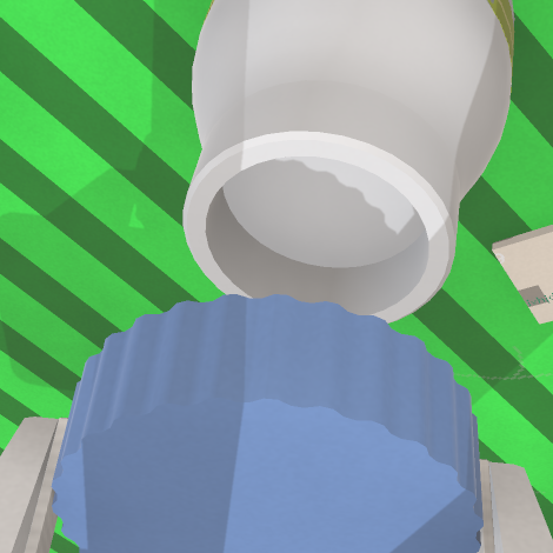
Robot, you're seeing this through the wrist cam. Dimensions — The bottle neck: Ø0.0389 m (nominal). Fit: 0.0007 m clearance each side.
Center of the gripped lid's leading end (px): (273, 429)
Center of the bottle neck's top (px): (315, 244)
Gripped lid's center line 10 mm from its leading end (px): (265, 506)
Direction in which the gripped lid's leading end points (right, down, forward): [0.10, -0.75, 0.66]

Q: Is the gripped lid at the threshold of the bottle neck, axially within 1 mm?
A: No
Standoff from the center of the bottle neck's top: 38 mm
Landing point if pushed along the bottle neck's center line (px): (322, 203)

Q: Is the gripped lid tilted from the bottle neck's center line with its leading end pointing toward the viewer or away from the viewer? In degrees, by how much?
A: 1° away

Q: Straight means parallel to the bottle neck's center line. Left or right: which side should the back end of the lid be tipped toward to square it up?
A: Left

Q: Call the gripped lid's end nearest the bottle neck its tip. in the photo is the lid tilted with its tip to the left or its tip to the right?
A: left

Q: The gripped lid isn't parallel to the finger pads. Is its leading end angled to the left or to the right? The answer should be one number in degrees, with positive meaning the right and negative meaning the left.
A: 0

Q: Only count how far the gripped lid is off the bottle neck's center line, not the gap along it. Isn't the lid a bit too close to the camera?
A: Yes

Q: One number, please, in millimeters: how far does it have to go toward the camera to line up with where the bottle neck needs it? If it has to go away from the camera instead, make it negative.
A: -8 mm
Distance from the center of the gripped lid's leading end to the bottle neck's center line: 8 mm
